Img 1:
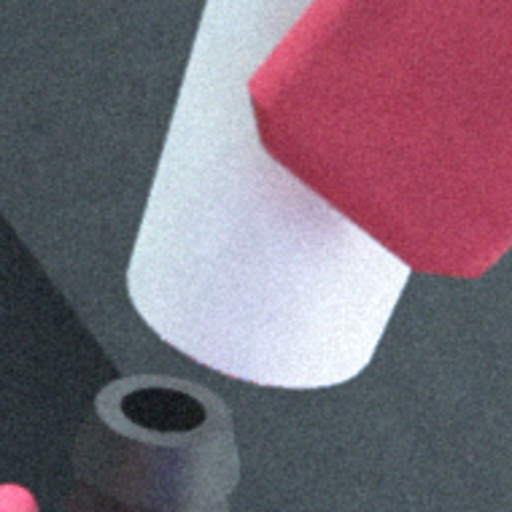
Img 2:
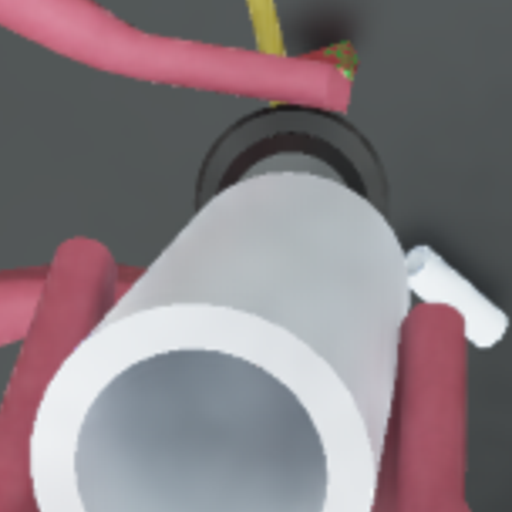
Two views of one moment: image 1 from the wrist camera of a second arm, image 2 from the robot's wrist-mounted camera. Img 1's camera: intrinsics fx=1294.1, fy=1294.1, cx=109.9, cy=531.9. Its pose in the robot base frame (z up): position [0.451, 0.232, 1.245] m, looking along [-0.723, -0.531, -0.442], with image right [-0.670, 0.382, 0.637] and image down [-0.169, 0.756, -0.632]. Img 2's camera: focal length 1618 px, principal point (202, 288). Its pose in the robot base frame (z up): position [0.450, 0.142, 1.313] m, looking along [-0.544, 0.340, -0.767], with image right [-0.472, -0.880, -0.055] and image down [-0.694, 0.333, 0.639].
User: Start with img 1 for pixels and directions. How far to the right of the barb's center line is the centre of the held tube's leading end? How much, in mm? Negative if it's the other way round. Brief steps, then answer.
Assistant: Leading end at (249, 310), barb at (163, 409)
Gap along the axis ≈ 8.3 mm
Pushed straight on, it lands at (230, 414)
Its miss has a component of 66.7 px to the right
Scale that way ≈ 13.86 px/mm
Offset = 66.7 / 13.86 = 4.8 mm
Answer: 4.8
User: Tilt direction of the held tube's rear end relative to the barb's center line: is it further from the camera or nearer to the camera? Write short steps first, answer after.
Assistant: If it were straight, the held tube would be seen about 64° from end-on
It's seen about 60° from end-on
Its rear end leans 64 - 60 = 4° nearer to the camera, so its leading end points further from the camera
Answer: Nearer
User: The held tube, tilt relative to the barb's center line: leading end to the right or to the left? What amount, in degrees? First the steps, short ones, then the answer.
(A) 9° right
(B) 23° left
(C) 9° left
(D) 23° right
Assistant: Leading end at (249, 310)
10 mm back along its center line: (298, 180)
If it were straight, that would be at (276, 169)
The difference has a component of 23.6 px to the right
At about 15.73 px/mm, that's 23.6 / 15.73 = 1.5 mm
Its rear end leans asin(1.5 / 10) = 9° that way, so its leading end points to the left
Answer: C
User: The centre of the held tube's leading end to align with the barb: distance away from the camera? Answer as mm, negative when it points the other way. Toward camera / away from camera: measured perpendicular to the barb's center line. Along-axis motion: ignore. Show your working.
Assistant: Leading end at (249, 310), barb at (163, 409)
Gap along the axis ≈ 8.3 mm
Pushed straight on, it lands at (230, 414)
Its miss has a component of 6.3 px further from the camera
Scale that way ≈ 7.04 px/mm
Offset = 6.3 / 7.04 = 0.9 mm
Answer: -0.9
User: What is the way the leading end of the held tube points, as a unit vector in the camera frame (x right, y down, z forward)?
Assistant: [-0.24, 0.71, 0.66]
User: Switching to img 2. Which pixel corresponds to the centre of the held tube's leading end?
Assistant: (290, 289)
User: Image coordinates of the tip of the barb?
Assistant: (291, 215)
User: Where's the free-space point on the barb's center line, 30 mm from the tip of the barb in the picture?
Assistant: (289, 247)
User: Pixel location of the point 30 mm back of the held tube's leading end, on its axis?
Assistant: (227, 416)
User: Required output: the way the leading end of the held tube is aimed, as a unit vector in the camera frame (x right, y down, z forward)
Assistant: [0.17, -0.24, 0.96]
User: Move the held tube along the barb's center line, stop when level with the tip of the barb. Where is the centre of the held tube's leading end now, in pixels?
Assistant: (290, 277)
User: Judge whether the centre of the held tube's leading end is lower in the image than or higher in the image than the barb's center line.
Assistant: Lower
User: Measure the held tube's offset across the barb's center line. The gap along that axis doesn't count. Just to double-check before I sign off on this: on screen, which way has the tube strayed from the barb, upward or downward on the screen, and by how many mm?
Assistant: Downward, 4.9 mm
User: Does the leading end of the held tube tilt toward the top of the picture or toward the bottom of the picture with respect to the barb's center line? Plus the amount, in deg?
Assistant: Up, 8°
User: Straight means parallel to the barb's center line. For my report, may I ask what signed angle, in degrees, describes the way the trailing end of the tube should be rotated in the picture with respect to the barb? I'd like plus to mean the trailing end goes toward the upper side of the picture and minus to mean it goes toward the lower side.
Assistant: +8°
